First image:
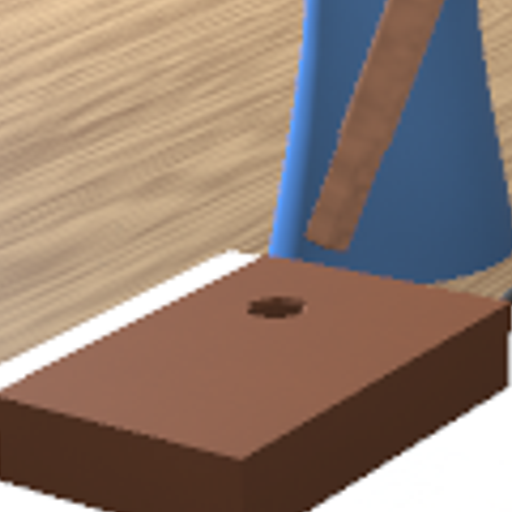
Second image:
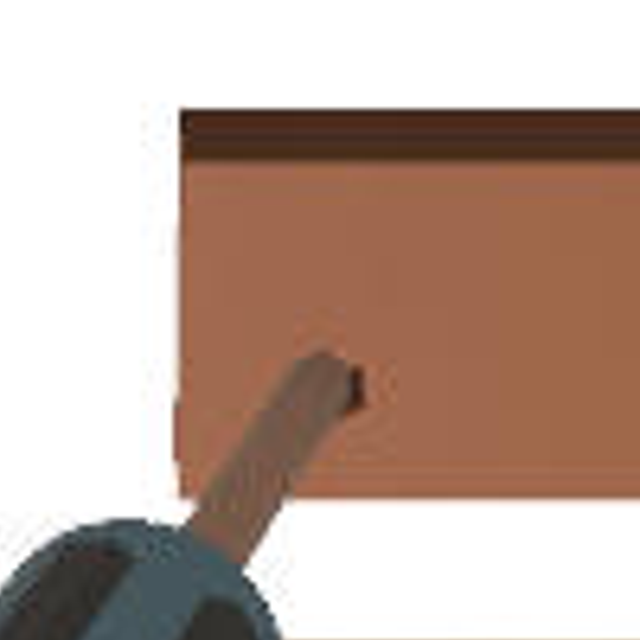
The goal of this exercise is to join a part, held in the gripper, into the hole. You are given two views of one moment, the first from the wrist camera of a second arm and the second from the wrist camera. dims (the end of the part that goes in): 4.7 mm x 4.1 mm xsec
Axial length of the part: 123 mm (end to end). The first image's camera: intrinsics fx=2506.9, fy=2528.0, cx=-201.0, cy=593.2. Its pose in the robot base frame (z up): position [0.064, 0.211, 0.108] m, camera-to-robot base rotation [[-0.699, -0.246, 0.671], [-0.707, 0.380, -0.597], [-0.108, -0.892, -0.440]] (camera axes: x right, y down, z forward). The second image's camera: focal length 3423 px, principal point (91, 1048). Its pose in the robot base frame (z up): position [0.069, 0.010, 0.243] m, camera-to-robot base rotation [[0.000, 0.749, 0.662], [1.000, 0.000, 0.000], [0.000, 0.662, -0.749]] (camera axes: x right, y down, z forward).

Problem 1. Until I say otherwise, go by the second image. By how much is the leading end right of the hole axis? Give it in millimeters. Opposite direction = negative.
-0.8
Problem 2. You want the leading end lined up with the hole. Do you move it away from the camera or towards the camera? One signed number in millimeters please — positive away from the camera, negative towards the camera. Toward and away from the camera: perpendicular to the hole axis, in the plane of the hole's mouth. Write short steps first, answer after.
The second image: leading end at (322, 379), hole at (335, 387)
The first image: leading end at (326, 242), hole at (277, 307)
Let g be the gap along the axis, d the offset away from the second image's camera, and s the offset to the right in the second image
s ≈ -0.8 mm
In the second image it looks -0.6 mm out along the axis: 0.51 g + 0.86 d = -0.6
In the first image it looks 5.7 mm out along the axis: 0.94 g + 0.17 d - 0.31 s = 5.7
Solving: g = 6.6 mm, d = -4.6 mm
Answer: 4.6
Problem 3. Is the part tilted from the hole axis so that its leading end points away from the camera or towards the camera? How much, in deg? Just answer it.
18° away
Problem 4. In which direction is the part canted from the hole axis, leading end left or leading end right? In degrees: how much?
10° right
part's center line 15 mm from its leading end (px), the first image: (383, 88)
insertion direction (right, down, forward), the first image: [0.11, 0.89, 0.44]
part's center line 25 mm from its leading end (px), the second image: (261, 473)
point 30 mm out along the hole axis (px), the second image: (358, 619)
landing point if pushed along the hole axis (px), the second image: (317, 332)
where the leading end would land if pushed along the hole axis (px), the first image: (327, 310)
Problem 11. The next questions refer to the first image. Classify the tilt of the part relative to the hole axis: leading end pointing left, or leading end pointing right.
left
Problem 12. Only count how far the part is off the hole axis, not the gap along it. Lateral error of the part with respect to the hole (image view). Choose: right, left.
Right
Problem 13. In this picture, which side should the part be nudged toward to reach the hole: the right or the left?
It should be nudged toward the left.
